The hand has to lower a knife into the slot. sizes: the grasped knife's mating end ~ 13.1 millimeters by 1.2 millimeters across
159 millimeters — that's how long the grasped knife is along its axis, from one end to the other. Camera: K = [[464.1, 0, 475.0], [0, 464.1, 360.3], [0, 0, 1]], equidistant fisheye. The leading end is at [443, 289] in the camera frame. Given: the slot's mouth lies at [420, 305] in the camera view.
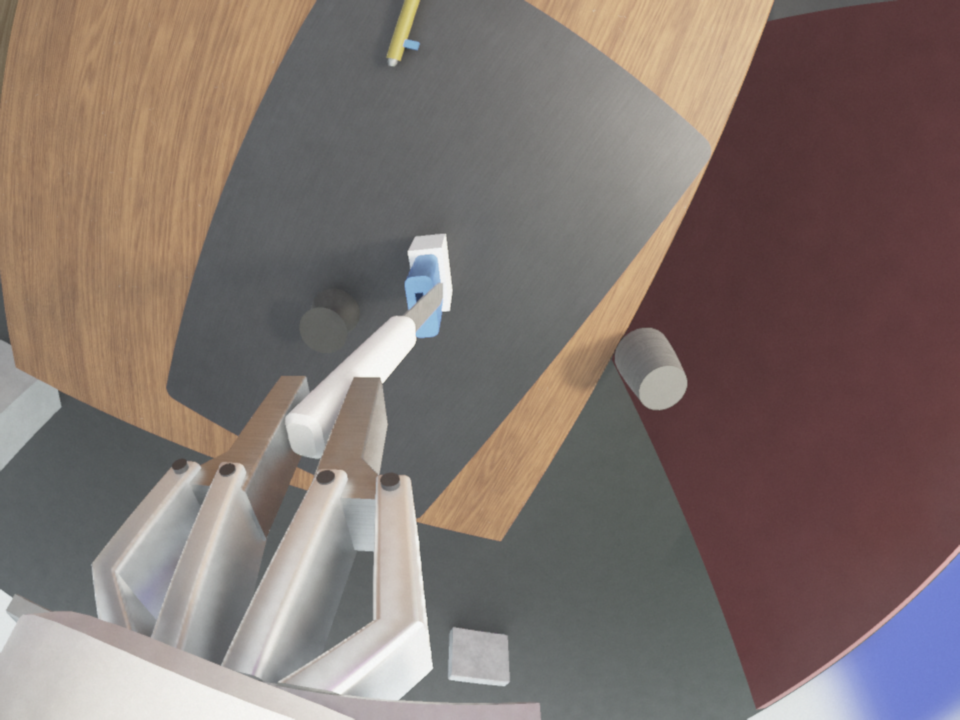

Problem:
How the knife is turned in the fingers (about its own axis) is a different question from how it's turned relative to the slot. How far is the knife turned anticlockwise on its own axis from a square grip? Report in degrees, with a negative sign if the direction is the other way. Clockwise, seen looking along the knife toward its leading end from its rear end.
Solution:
-1
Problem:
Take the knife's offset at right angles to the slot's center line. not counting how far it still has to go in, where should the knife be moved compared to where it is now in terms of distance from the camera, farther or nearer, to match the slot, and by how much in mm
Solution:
farther, 13.3 mm
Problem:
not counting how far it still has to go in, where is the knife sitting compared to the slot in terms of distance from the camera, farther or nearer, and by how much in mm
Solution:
nearer, 13.3 mm
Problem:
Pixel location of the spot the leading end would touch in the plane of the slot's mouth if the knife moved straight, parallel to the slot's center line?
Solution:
[443, 289]
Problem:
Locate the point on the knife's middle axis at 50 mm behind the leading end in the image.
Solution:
[416, 316]
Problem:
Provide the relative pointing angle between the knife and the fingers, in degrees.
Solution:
12°
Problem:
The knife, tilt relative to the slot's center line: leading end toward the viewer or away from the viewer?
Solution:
away
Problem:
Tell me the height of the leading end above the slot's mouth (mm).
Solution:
0.6 mm
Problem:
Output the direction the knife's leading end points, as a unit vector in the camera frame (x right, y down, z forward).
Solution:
[0.19, -0.40, 0.89]
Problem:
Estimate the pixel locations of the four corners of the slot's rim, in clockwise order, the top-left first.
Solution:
[414, 292], [423, 292], [426, 318], [418, 319]
